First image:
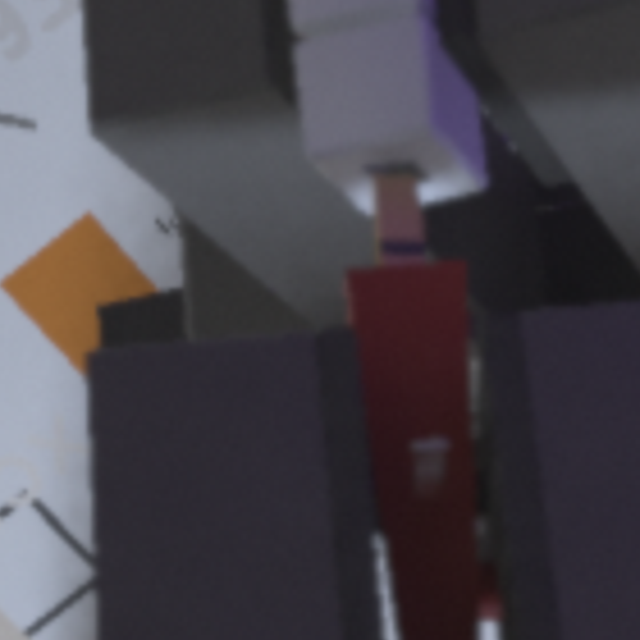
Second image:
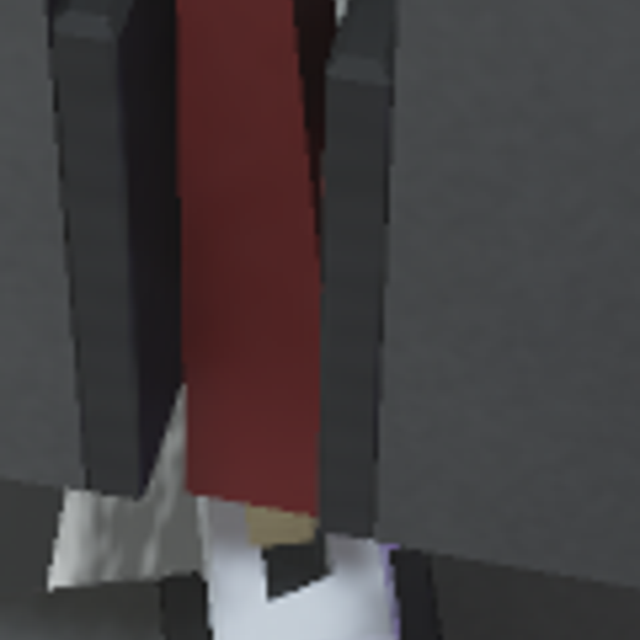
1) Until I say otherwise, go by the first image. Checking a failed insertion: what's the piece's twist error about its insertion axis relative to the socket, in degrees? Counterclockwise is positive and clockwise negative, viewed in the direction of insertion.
-20°
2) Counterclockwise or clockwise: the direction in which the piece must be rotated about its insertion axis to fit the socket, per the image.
counterclockwise
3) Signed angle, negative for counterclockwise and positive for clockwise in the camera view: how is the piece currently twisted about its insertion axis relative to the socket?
20°
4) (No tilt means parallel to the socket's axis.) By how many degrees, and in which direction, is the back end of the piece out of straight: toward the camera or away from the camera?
2°, toward the camera
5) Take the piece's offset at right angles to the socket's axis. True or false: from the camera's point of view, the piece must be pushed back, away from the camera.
True
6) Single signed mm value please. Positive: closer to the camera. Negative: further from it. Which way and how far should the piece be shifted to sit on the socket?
-1.1
